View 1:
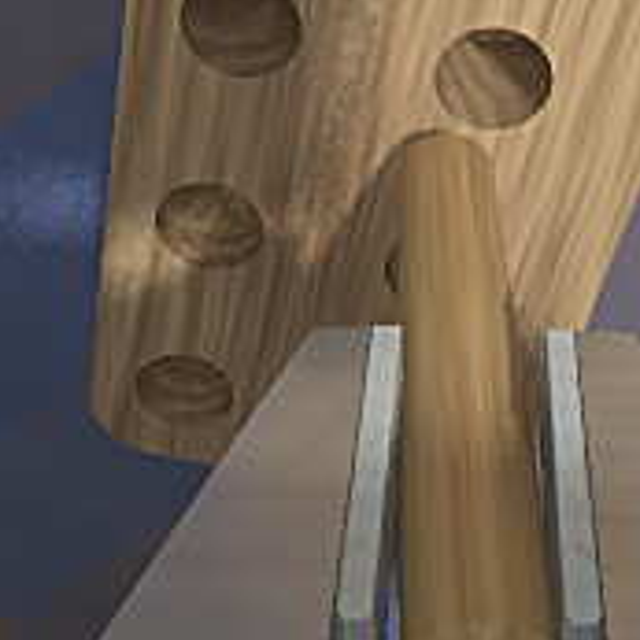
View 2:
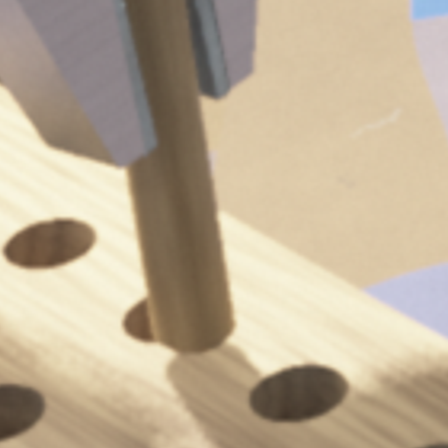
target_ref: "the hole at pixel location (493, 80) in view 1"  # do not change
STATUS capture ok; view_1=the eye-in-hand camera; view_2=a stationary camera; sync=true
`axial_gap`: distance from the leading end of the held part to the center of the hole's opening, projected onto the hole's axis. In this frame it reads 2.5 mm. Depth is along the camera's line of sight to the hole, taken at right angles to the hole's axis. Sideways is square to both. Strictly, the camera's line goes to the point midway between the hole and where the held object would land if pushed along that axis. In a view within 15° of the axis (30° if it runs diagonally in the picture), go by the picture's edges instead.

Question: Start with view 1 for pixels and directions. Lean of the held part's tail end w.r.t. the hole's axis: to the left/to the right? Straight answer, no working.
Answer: right

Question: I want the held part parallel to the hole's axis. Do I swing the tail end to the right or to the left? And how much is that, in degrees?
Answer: 4 degrees left

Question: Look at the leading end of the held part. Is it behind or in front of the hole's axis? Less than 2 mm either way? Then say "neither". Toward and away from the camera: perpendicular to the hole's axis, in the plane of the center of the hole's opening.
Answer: behind

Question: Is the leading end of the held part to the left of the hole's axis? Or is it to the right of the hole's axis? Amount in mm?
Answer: 5 mm left

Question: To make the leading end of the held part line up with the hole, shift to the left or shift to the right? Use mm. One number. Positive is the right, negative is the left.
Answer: +5
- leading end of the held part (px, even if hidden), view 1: (444, 166)
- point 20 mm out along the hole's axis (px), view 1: (494, 203)
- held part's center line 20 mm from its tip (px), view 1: (454, 304)
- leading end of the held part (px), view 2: (196, 338)
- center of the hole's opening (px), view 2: (170, 316)
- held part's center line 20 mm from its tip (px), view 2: (172, 195)
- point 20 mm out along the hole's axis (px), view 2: (137, 181)
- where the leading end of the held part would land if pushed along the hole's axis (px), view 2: (200, 355)
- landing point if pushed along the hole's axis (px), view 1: (445, 152)

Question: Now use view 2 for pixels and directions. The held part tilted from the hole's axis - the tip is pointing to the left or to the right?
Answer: left

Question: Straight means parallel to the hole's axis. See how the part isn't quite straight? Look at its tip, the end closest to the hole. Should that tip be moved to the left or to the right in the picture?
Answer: Right
